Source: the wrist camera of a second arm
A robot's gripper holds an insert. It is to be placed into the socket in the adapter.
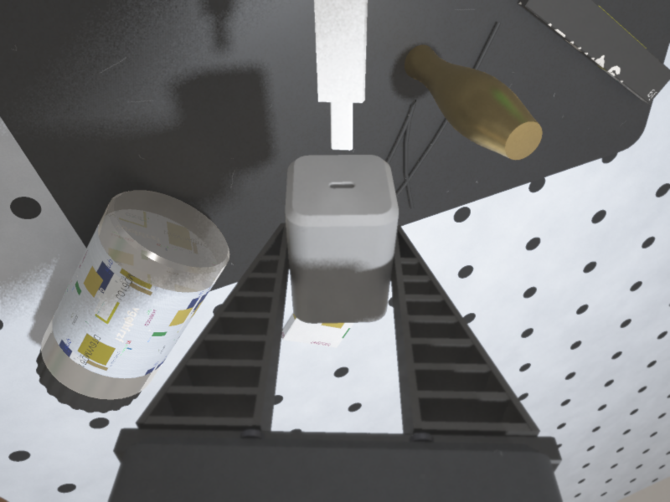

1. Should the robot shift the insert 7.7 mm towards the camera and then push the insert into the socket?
Not yet. Tilt the insert's back end 17.9° towards the camera, pivoting on its tip. Twist it 14.1° counterclockwise, as seen from its back end. Then make that move, and slide it straight in.
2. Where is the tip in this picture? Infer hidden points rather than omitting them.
(341, 148)
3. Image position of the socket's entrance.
(342, 185)
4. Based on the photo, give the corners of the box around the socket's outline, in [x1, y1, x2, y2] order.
[329, 182, 354, 187]
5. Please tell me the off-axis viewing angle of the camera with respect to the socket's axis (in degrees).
53.7°
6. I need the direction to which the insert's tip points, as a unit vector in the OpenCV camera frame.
[0.01, 0.90, 0.44]
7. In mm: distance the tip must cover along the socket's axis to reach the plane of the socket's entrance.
7.5 mm
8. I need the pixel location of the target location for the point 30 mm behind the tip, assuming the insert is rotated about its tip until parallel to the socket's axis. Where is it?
(343, 47)
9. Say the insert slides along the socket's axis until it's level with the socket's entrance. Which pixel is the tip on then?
(341, 170)
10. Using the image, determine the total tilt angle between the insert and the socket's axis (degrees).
17.9°
